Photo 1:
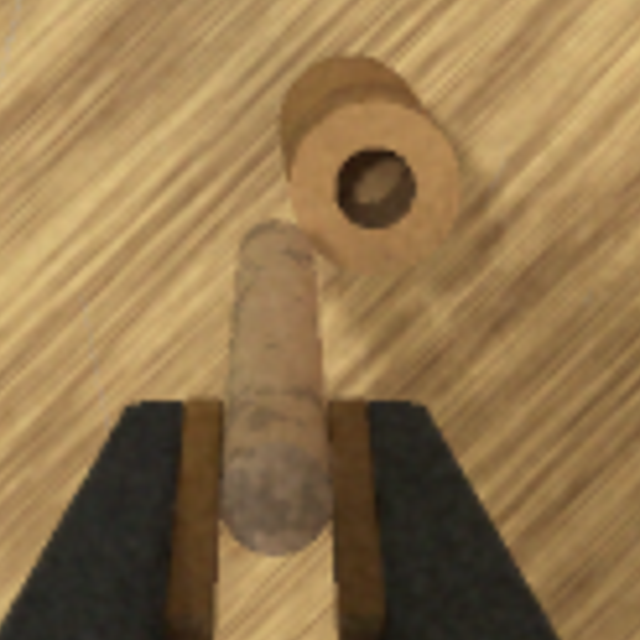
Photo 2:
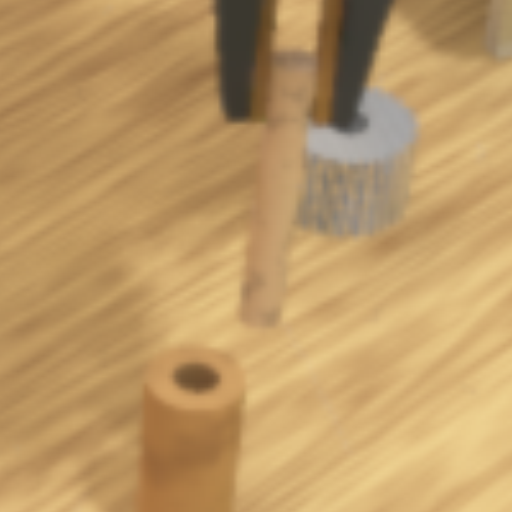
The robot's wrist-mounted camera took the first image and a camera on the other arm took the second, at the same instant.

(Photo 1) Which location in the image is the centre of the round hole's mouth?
(375, 188)
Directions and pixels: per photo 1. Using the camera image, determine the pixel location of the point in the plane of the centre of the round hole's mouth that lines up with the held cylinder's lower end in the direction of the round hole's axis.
(272, 232)
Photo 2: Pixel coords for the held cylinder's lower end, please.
(259, 316)
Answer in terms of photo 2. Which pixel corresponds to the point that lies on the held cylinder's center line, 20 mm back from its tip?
(279, 169)
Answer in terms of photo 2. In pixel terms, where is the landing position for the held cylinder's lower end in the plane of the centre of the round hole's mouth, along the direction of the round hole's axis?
(254, 362)
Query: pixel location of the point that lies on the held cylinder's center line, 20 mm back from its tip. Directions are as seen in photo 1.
(275, 378)
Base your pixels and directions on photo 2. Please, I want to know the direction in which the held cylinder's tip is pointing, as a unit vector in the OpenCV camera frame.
[-0.09, 0.67, 0.73]
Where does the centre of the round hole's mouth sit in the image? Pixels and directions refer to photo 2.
(196, 377)
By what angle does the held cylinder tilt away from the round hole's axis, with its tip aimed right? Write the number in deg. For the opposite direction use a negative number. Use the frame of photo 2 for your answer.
-1.3
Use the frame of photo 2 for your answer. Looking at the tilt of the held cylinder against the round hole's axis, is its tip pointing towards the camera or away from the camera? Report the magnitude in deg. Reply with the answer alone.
3.4 deg towards
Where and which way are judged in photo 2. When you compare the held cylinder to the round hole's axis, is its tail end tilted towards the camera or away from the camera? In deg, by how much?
3.4 deg away
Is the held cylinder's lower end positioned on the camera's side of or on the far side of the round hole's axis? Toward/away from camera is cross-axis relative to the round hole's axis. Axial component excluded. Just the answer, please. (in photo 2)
far side
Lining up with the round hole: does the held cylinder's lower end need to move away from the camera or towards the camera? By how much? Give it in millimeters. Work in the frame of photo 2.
4.0 mm towards
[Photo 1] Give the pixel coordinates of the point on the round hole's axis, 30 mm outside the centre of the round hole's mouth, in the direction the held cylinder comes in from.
(428, 316)
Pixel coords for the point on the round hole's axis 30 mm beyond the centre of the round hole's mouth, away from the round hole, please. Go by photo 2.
(215, 167)
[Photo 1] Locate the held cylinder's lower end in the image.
(275, 258)
